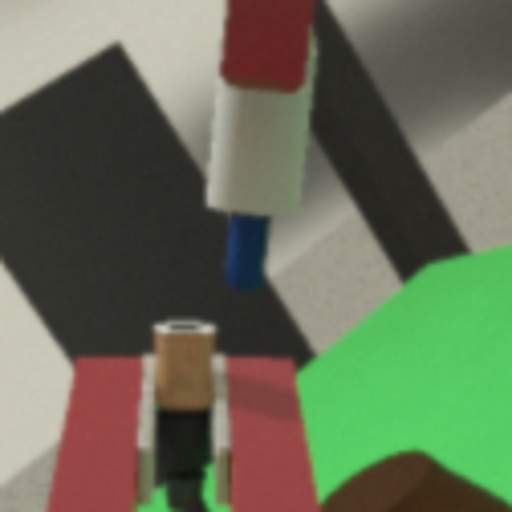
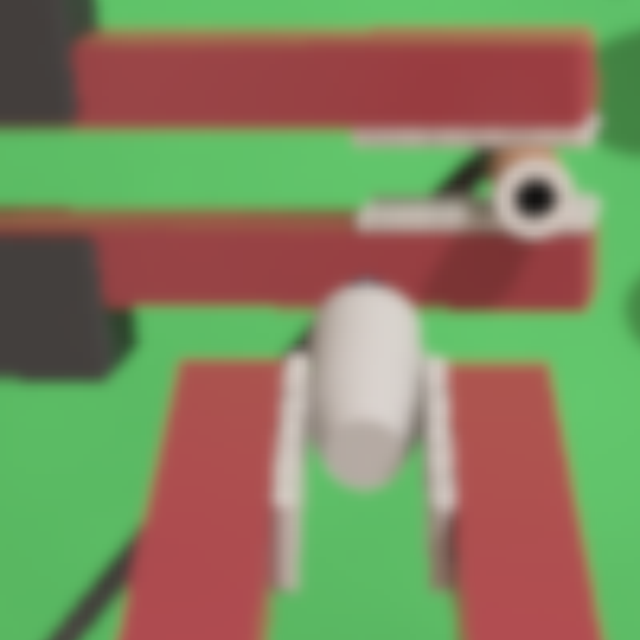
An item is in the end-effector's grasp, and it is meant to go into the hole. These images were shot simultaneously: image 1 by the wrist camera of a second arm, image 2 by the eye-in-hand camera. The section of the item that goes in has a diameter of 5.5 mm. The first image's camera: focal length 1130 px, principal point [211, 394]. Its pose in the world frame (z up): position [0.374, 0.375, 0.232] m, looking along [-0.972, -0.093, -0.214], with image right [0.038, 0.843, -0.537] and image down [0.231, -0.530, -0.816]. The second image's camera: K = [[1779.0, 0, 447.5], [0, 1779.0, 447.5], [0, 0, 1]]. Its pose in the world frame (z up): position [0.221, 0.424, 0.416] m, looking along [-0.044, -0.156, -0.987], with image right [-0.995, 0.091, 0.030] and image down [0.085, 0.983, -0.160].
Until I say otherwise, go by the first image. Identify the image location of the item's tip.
[243, 288]
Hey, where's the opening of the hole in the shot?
[185, 328]
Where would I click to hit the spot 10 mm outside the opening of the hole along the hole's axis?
[185, 265]
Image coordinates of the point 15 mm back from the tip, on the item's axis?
[255, 179]
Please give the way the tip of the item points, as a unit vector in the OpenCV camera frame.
[-0.10, 0.96, 0.27]
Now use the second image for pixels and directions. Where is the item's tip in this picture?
[366, 296]
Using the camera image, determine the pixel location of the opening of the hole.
[535, 198]
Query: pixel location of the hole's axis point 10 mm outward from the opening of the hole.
[545, 221]
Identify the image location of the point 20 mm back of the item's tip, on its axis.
[365, 370]
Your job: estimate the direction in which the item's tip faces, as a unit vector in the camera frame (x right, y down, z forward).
[-0.04, -0.48, 0.88]
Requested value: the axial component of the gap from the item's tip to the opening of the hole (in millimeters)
9.5
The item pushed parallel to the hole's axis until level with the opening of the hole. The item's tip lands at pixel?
[363, 272]
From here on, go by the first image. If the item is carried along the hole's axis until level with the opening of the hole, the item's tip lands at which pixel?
[242, 356]
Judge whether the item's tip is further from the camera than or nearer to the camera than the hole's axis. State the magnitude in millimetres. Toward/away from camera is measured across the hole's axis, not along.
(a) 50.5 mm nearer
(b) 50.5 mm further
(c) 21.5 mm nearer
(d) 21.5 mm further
c
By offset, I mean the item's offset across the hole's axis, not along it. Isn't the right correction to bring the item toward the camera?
No
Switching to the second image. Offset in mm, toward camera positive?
-3.6 mm
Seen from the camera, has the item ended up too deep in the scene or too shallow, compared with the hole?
Too deep
